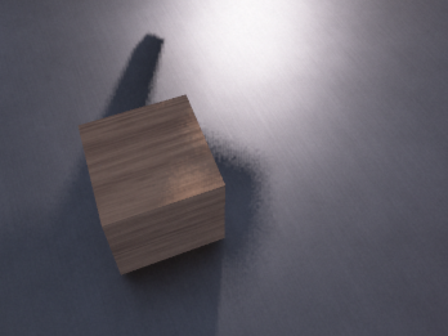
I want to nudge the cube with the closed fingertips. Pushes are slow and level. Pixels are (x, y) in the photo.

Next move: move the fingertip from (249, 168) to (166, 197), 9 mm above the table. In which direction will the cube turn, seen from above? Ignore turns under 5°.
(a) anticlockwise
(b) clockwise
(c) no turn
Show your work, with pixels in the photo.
In the photo, it goes mostly left.
The center of mass is at (153, 183). Projected to the push's height, it's at (157, 200).
The push's line passes through the center of mass.
Pushing left, through the center of mass, slides it with almost no turn.
Answer: c
